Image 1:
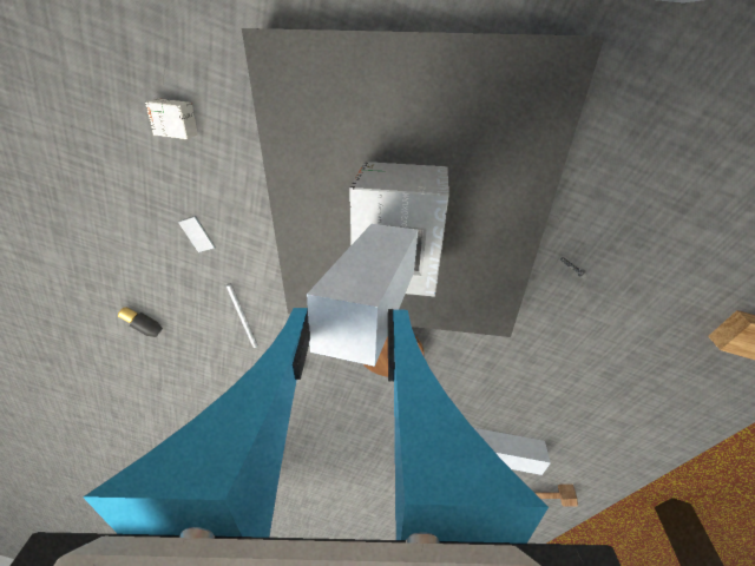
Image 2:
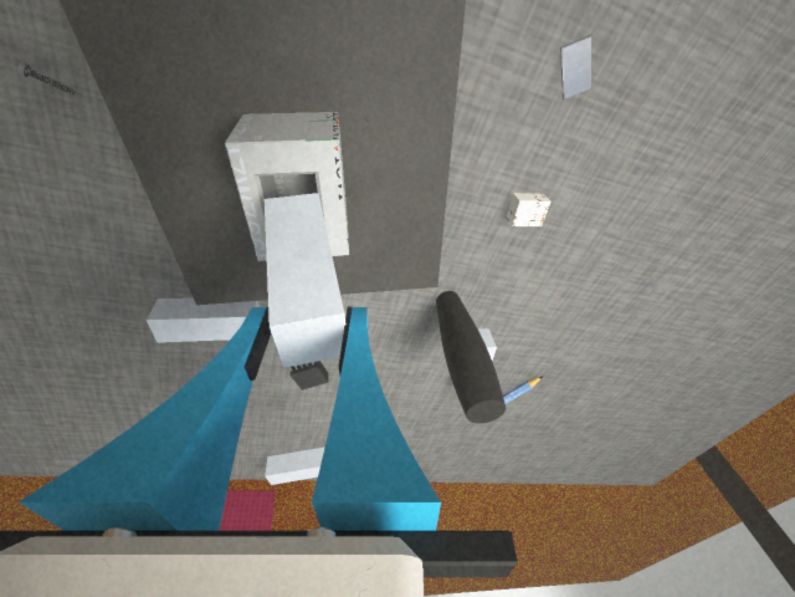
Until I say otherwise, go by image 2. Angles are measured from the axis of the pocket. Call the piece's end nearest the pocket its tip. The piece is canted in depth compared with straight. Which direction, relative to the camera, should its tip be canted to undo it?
Away from the camera
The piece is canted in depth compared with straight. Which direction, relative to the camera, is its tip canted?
Toward the camera
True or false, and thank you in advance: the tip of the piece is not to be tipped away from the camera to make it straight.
False
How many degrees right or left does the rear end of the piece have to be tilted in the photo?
9.2° left.
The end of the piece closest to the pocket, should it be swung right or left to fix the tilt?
It should be swung right.
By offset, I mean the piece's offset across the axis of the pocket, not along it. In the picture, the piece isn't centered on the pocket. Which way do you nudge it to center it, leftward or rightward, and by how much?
Leftward, 3 mm
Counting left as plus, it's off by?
-3 mm
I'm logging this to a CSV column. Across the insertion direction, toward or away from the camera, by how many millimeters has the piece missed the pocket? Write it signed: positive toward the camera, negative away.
-4
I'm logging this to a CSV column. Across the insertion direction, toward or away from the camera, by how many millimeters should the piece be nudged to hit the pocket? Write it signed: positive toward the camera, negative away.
4
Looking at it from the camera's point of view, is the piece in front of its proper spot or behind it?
behind
